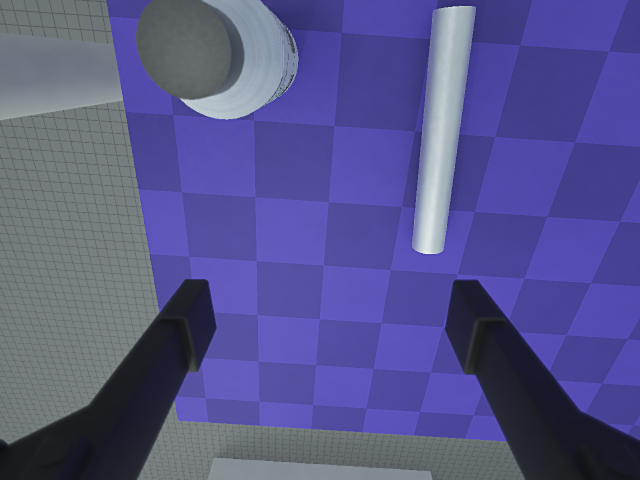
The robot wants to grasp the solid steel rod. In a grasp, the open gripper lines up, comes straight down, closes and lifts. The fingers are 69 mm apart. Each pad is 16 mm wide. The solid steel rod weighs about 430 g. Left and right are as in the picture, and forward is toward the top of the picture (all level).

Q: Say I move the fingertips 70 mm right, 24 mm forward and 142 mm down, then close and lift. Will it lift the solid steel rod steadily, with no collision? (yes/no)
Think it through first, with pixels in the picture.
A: Open fingertips: (386, 137) and (499, 136)
Their height above the table: 12 mm
Way in: clear.
The fingers overlap it by 11 mm from their tips.
Width at the pads: 21 mm
Once gripped, the pads press on it about 5° from head-on.
Weight: about 430 g
Center of mass: (439, 144), 5 mm horizontally from the middle of where it's gripped
The pads can hold that.
Answer: yes
